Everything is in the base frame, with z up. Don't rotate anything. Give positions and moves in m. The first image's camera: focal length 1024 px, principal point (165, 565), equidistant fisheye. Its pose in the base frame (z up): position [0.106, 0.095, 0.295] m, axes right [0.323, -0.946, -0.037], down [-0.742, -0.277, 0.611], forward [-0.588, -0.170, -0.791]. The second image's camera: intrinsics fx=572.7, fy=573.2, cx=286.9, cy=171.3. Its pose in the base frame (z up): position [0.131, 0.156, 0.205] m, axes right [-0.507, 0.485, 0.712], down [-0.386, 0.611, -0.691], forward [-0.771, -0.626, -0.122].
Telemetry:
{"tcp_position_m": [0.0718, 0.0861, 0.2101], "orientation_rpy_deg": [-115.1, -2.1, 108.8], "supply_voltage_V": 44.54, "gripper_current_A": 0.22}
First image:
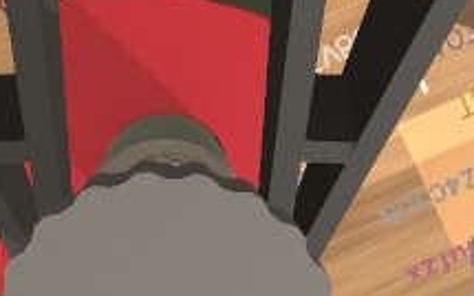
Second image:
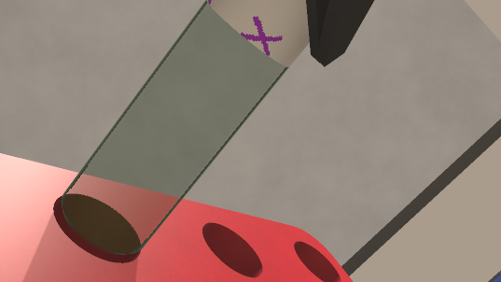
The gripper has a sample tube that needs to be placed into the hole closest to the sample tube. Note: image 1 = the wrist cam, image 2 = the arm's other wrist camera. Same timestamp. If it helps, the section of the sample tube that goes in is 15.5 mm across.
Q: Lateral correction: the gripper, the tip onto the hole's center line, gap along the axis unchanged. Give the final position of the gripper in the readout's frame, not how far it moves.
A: [0.0718, 0.0861, 0.2101]
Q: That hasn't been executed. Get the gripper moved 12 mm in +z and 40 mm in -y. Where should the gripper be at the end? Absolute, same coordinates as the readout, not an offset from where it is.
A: [0.0718, 0.0461, 0.2221]
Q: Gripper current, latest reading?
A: 0.22 A
